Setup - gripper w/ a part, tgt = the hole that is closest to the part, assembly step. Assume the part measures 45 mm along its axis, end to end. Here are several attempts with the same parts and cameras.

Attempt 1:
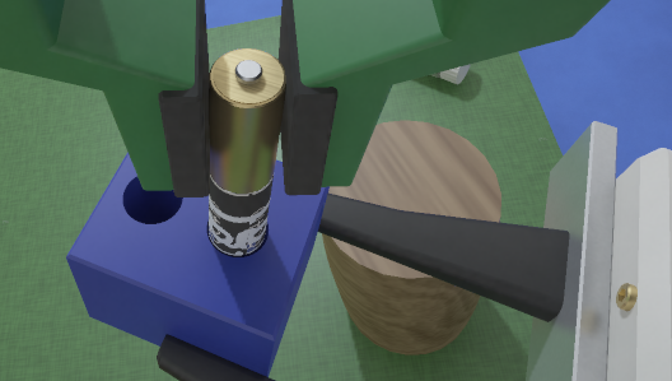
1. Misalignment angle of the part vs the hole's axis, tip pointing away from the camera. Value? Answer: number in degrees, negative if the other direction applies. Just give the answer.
0

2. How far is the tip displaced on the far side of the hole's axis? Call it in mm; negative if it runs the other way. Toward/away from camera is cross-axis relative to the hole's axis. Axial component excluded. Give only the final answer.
-0.4

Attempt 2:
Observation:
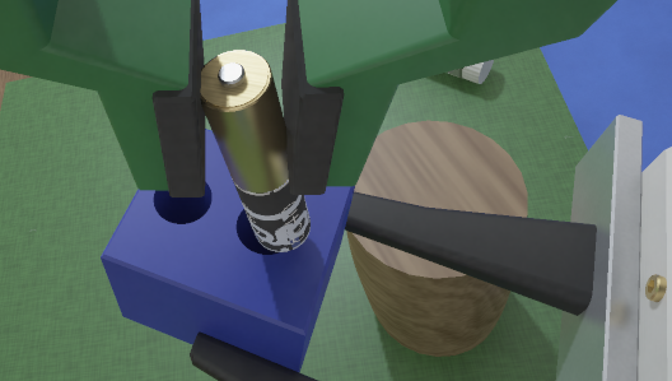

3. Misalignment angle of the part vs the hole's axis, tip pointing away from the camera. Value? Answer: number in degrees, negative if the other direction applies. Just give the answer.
2

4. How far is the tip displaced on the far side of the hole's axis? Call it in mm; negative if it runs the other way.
-1.3
